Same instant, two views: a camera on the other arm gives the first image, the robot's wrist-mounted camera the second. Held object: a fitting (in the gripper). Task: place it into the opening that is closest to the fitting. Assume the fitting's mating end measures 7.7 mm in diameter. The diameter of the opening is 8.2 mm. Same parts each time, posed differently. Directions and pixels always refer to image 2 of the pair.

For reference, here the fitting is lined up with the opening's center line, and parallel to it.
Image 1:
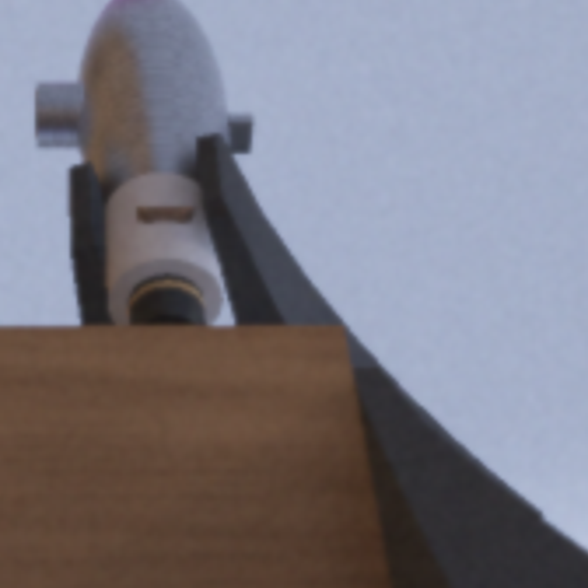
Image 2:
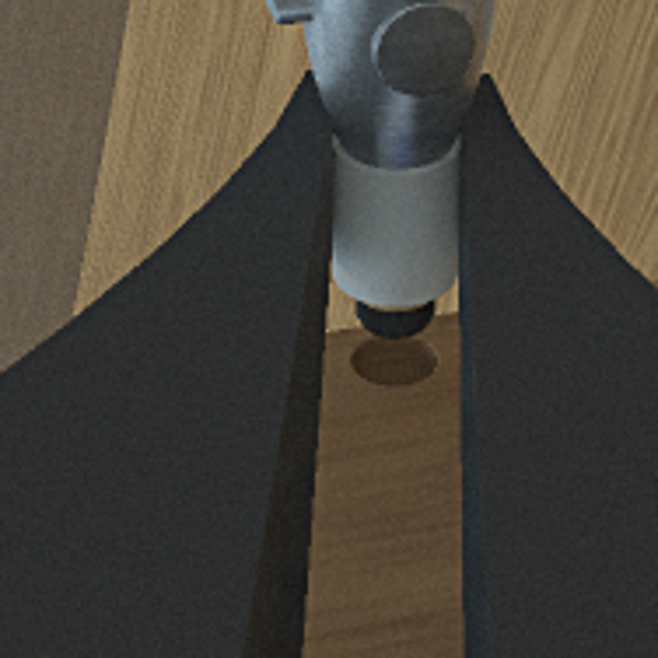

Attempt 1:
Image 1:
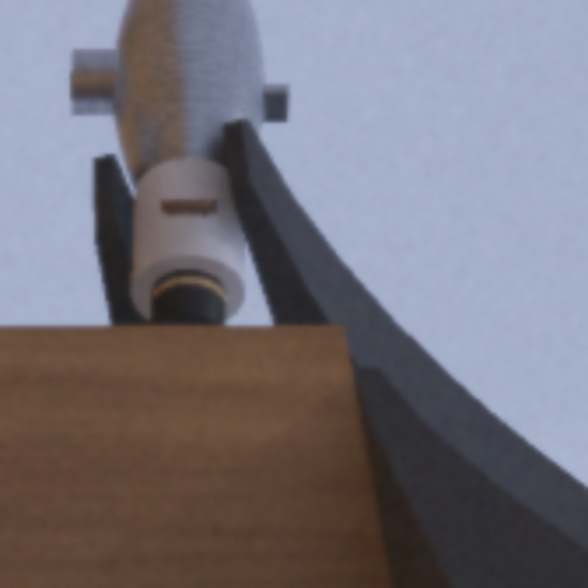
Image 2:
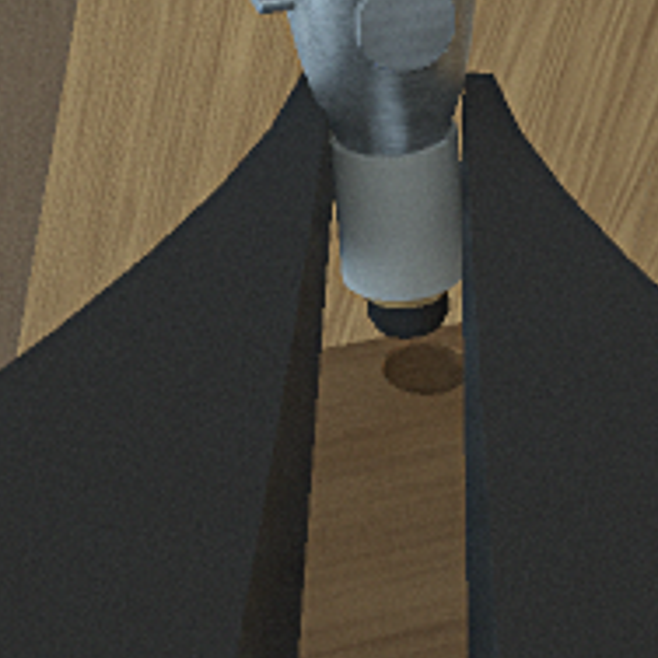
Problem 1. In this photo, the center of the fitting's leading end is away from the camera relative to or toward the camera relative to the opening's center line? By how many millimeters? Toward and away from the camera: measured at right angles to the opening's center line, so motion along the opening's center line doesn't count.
Toward, 2.0 mm

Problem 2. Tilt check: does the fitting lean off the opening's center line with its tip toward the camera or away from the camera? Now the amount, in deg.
Toward, 6°
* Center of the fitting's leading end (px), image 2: (409, 321)
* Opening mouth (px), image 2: (426, 367)
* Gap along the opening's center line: 6.7 mm

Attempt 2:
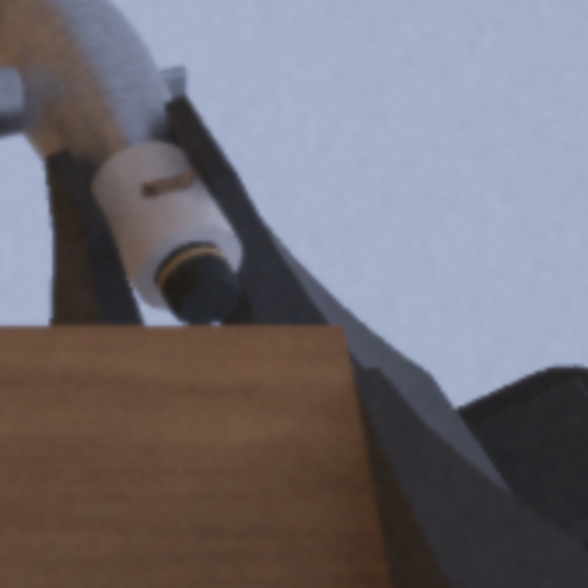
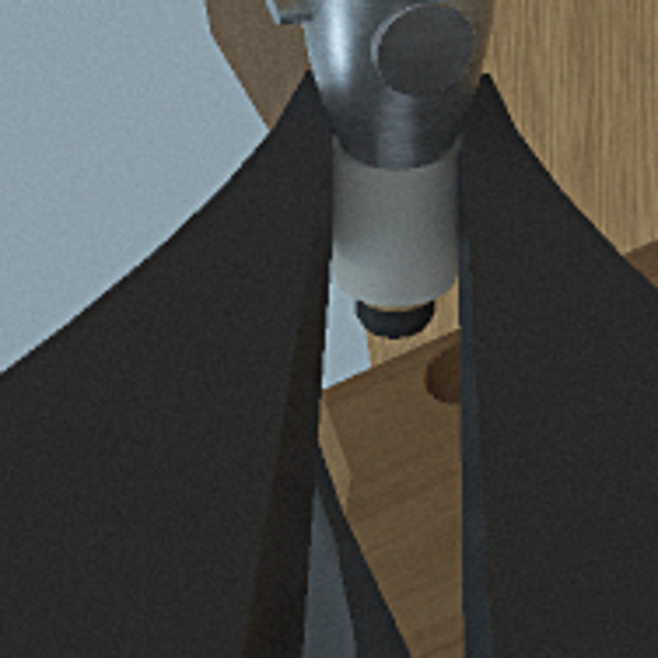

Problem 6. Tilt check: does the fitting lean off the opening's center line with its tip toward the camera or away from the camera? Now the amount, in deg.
Toward, 4°
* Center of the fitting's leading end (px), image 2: (395, 318)
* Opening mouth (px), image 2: (465, 370)
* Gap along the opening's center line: 9.2 mm

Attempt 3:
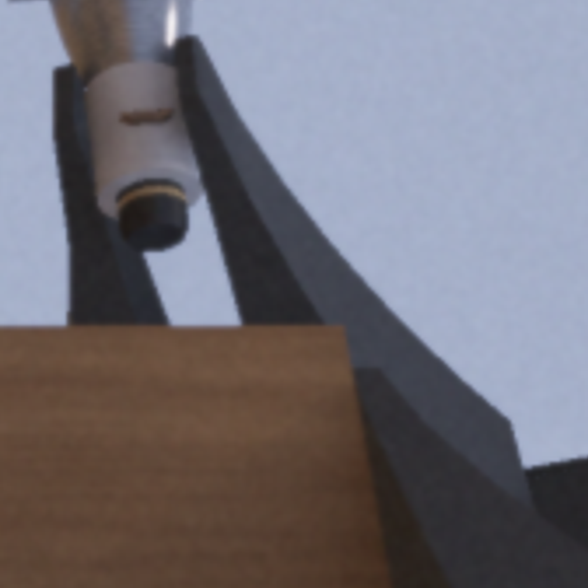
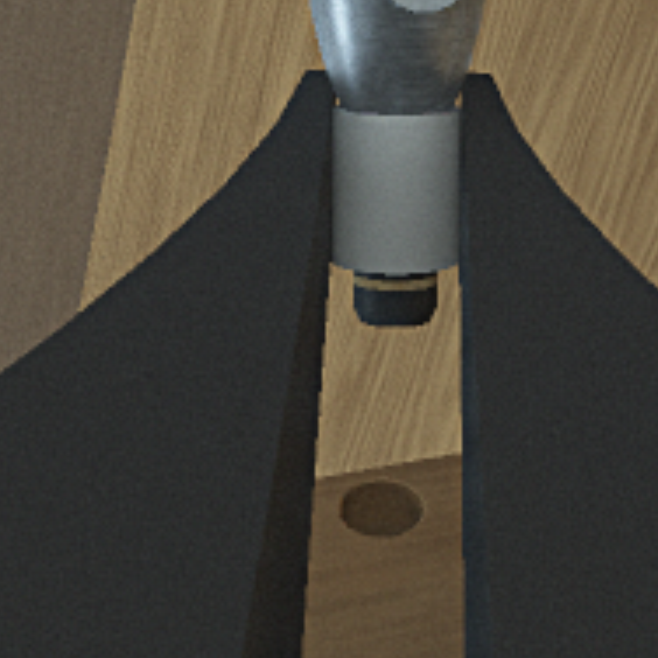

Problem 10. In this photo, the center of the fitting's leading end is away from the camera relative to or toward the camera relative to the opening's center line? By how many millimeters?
Toward, 3.9 mm

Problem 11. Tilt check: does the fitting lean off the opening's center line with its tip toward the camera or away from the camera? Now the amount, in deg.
Toward, 22°
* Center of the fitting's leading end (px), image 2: (395, 319)
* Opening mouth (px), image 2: (381, 507)
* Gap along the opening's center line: 25.1 mm

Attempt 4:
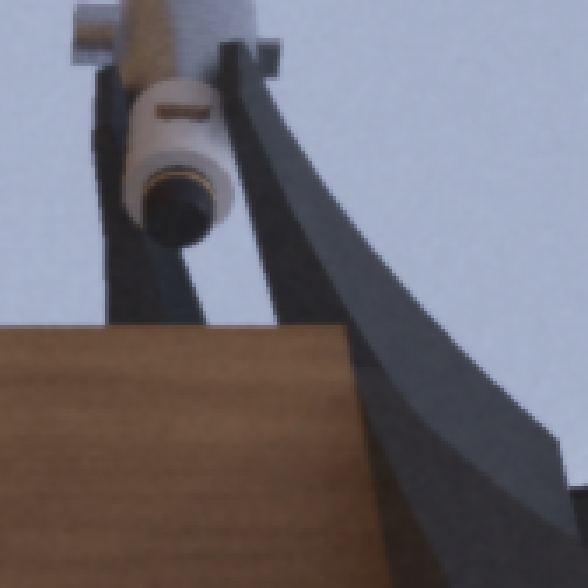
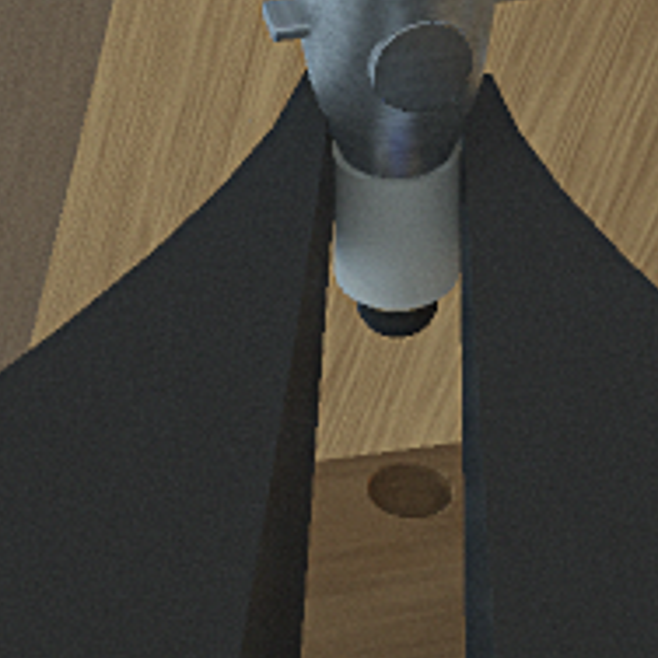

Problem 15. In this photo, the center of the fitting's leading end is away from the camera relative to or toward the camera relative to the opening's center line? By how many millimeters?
Away, 3.0 mm

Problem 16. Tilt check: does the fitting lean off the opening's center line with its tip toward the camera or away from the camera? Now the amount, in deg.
Away, 4°
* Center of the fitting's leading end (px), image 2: (397, 315)
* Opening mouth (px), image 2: (410, 488)
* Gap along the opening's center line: 18.1 mm
